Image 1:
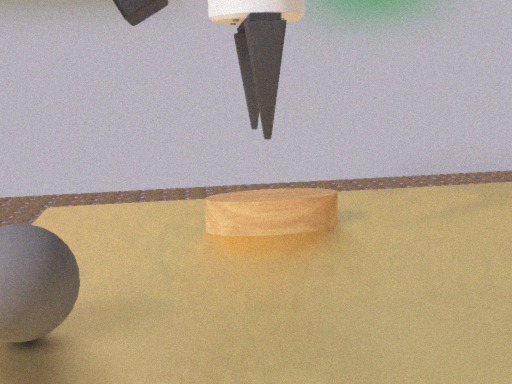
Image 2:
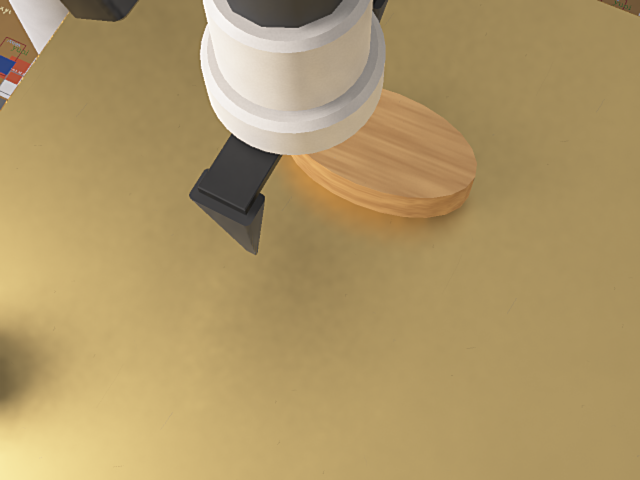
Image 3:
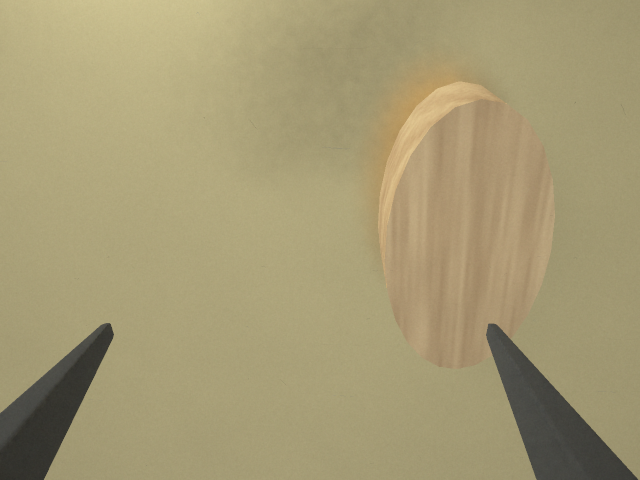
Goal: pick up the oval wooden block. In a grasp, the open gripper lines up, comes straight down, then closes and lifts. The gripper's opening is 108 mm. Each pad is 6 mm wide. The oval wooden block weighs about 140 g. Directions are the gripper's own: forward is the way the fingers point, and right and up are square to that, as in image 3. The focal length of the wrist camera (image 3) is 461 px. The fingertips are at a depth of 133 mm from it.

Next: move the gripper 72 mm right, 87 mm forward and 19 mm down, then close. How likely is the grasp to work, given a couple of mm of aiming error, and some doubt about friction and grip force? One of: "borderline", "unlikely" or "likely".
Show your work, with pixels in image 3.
Open fingertips: [349, 236] and [582, 235]
Their height above the table: 9 mm
Way in: clear.
The fingers overlap it by 23 mm from their tips.
Width at the pads: 68 mm
Once gripped, the pads press on it head-on.
Weight: about 140 g
Center of mass: [457, 237], 3 mm horizontally from the middle of where it's gripped
The pads can hold that.
Answer: likely

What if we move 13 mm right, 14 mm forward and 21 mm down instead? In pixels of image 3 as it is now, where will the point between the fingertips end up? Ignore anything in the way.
[340, 351]

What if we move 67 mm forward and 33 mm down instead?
[310, 286]

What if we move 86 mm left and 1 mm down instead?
[6, 332]

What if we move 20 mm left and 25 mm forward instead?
[242, 279]
